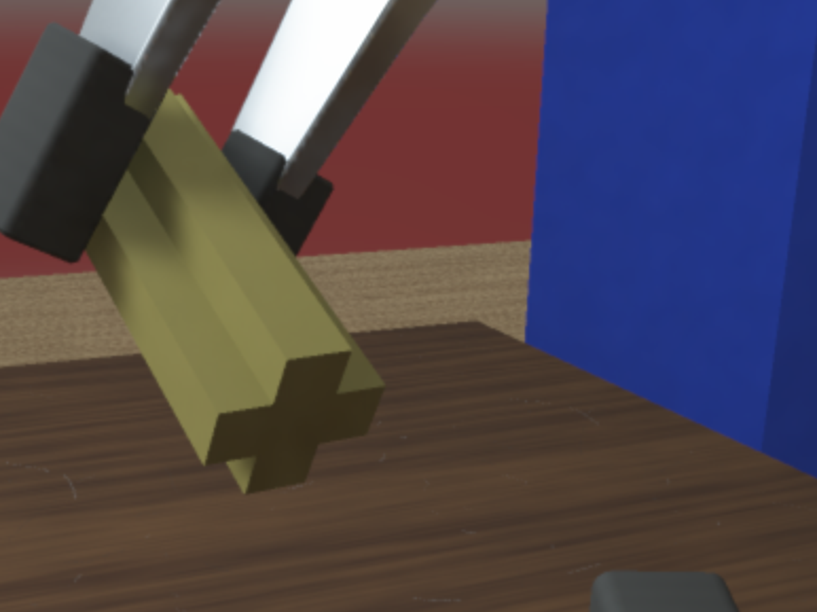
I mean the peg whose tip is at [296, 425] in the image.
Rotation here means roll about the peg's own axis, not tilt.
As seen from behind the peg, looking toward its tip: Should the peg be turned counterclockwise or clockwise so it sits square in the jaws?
counterclockwise

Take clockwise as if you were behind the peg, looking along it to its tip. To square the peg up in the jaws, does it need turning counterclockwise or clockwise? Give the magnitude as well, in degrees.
counterclockwise, 30°

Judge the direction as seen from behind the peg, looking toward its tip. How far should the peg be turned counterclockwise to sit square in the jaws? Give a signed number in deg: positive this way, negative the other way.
30

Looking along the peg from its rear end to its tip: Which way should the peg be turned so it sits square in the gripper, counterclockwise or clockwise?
counterclockwise
